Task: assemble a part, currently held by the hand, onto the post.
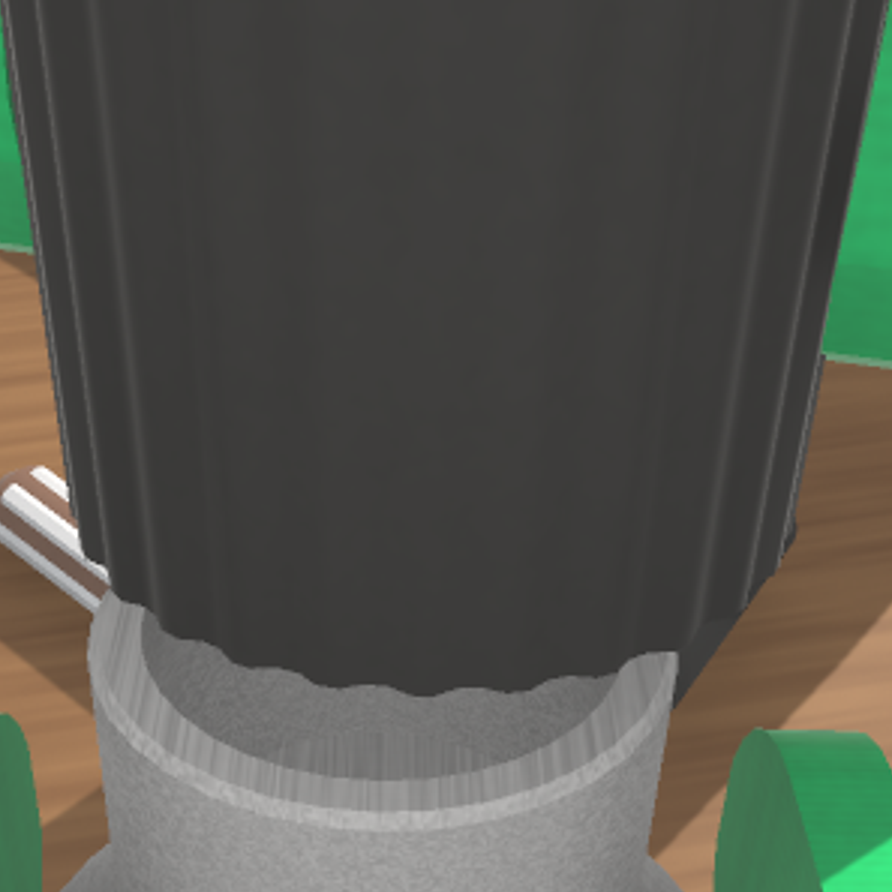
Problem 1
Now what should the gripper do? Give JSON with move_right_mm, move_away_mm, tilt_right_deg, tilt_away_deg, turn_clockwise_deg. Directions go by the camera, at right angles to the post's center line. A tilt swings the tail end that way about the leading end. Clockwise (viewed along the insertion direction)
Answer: {"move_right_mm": -1.9, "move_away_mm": -4.1, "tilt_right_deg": 1, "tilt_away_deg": 0, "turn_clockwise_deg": 0}
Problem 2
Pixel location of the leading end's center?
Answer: [429, 477]
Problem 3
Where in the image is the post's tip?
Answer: [382, 622]
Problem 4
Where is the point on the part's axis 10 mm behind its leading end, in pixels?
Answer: [435, 265]
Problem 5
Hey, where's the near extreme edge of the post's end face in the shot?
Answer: [373, 811]
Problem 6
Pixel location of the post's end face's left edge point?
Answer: [102, 613]
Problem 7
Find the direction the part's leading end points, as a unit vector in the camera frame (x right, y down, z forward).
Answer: [0.00, 0.78, 0.63]
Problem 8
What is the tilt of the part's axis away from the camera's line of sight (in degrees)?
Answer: 60
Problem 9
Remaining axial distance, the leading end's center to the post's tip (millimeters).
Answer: 5 mm
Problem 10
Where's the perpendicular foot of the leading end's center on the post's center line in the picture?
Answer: [384, 524]
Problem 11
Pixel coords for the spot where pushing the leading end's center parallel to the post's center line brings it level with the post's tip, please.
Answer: [425, 572]
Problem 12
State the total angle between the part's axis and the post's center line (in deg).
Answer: 1
